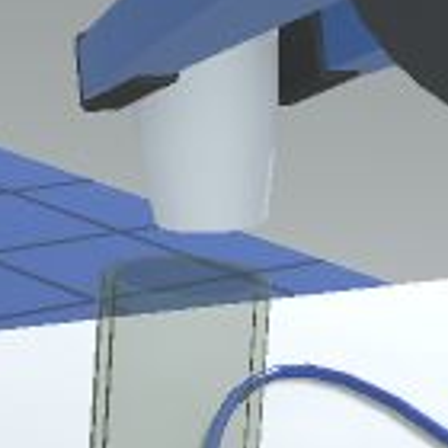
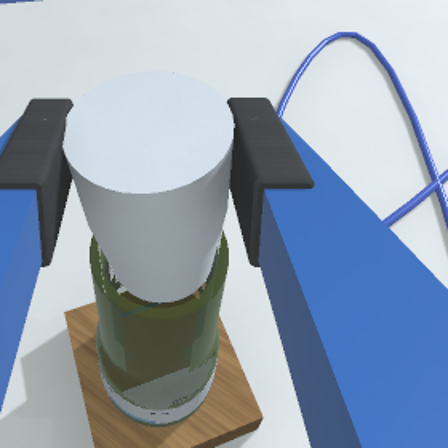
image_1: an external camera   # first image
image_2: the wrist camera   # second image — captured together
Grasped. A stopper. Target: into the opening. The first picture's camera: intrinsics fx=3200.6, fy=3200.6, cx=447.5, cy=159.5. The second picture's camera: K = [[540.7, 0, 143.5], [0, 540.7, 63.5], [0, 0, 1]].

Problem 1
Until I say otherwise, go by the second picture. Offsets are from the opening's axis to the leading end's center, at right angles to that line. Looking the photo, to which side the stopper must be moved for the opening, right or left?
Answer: Left
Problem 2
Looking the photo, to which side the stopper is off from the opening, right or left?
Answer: Right
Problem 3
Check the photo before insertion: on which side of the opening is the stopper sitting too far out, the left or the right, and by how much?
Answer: The right, 0.7 mm
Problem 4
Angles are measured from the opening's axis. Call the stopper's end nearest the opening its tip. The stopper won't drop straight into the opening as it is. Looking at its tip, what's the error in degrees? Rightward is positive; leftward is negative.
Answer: +5°
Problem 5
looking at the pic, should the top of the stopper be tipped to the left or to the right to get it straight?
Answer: right
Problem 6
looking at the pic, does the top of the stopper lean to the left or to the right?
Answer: left
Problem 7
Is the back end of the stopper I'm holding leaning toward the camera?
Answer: No.
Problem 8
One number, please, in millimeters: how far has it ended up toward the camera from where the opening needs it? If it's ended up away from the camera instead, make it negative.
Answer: +8.0 mm
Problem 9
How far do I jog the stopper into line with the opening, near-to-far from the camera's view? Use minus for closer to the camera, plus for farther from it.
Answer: +8.0 mm
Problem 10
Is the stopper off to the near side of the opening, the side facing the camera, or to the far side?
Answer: near
